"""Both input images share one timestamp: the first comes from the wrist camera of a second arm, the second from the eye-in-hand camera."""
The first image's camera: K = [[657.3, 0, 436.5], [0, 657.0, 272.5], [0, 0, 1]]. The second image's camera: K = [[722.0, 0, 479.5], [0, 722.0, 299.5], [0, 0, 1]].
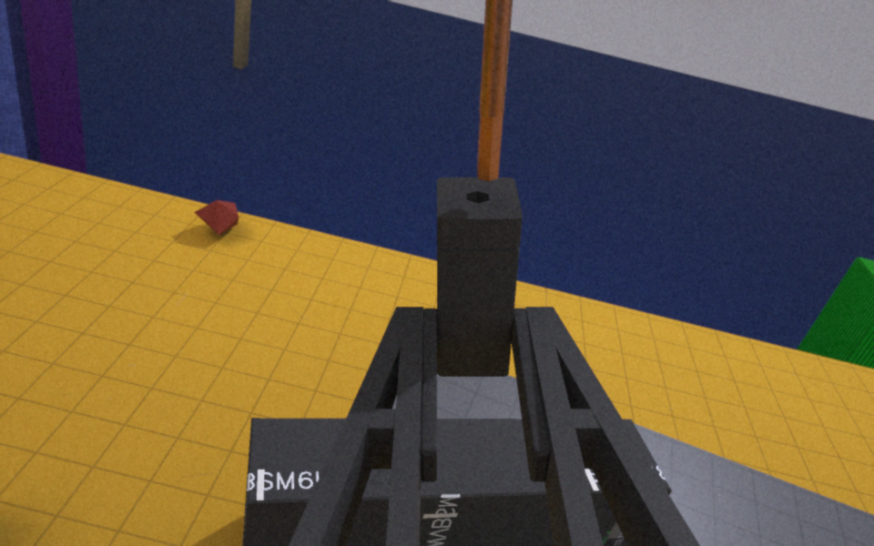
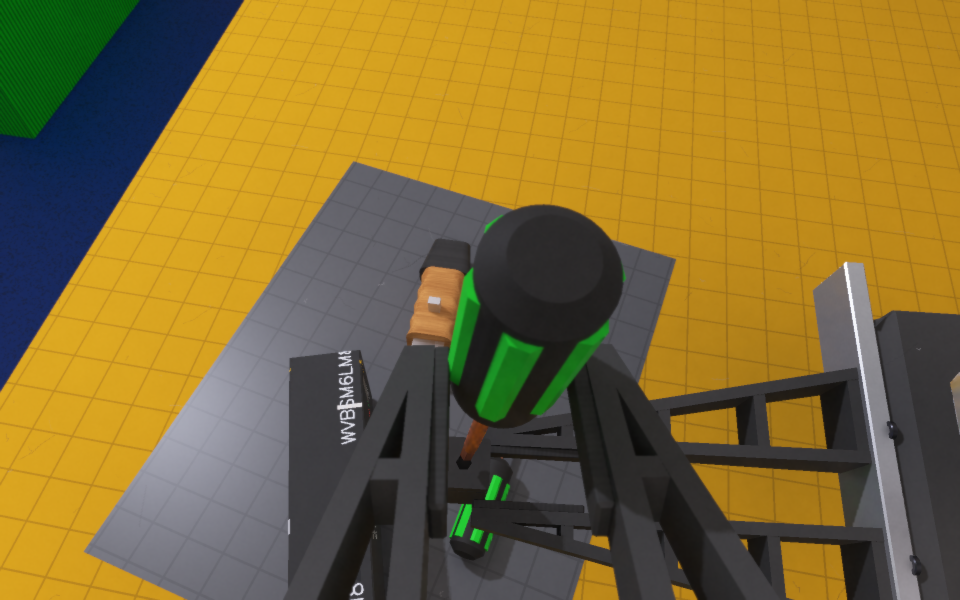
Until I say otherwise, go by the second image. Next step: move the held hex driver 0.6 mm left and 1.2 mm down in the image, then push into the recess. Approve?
No. Swing the held hex driver's rear end 4° left, pivoting on its leading end. Twist it 5° clockwise, as seen from its rear end. Then make that move, and guide it straight in.
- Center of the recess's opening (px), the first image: (477, 197)
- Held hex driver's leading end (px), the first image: (487, 176)
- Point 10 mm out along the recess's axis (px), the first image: (480, 134)
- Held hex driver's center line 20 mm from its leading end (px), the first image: (496, 38)
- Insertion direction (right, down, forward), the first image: [0.00, 0.82, 0.58]
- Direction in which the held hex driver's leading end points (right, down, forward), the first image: [-0.01, 0.78, 0.63]
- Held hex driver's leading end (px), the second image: (466, 454)
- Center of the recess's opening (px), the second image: (463, 462)
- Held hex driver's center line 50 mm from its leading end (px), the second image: (491, 399)
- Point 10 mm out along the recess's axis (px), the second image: (464, 454)
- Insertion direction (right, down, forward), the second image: [-0.04, 0.38, 0.92]
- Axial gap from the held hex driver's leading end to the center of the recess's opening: 3.6 mm
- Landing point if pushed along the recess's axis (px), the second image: (466, 457)
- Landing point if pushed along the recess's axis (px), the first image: (486, 198)
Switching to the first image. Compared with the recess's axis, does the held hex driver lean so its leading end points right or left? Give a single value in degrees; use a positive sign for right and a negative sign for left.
-1
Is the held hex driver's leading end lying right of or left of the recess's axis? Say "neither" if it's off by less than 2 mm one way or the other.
neither
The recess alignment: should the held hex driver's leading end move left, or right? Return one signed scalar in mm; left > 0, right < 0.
1.2
